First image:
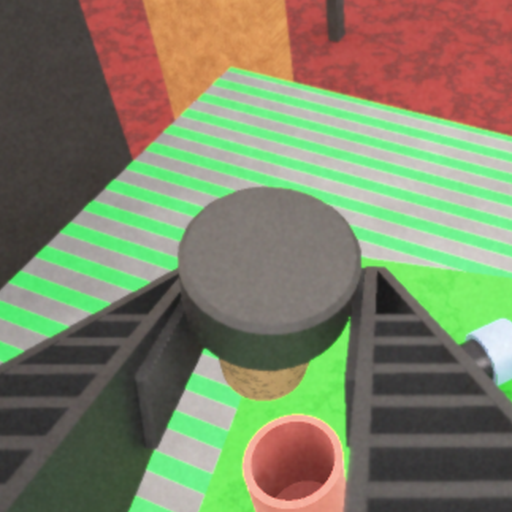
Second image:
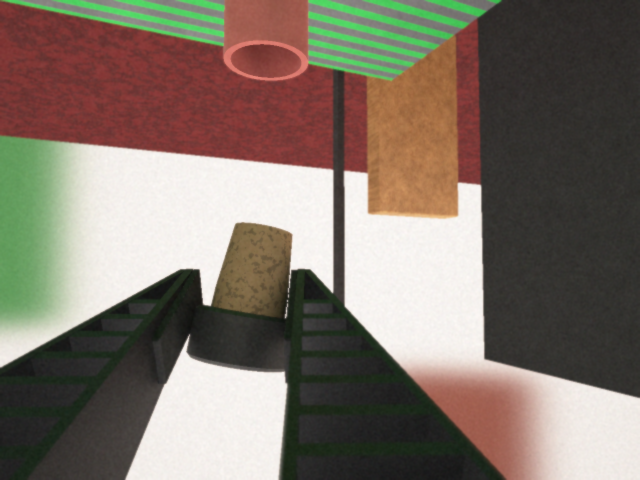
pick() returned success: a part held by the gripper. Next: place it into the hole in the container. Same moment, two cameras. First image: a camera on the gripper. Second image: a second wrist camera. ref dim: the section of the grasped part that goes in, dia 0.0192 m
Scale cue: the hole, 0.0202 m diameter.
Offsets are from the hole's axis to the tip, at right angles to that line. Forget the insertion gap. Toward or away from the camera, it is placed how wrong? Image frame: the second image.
Too much toward the camera

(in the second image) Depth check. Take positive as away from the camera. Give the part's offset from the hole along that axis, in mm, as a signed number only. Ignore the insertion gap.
-4

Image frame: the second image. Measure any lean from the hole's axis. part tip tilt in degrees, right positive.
10

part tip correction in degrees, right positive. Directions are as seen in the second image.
-10

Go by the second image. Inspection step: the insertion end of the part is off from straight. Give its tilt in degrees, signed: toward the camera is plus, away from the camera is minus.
-5°
